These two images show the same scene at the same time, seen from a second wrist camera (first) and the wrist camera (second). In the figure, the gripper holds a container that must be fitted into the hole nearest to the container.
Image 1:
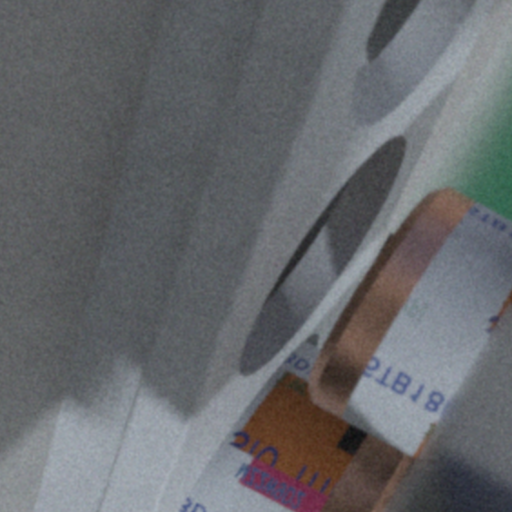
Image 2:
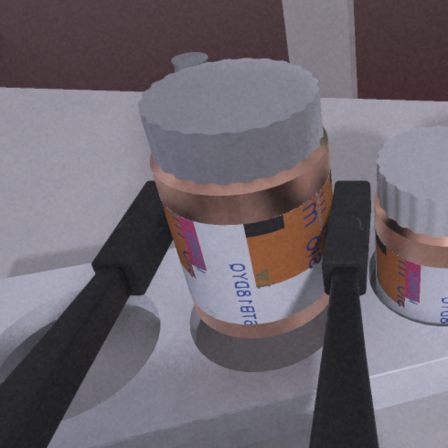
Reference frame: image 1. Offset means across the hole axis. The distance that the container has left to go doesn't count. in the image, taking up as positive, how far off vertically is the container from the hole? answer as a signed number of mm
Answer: -1.2 mm
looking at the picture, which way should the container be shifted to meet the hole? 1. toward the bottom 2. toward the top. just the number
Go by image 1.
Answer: 2
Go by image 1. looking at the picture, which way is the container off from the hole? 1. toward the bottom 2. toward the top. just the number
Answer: 1
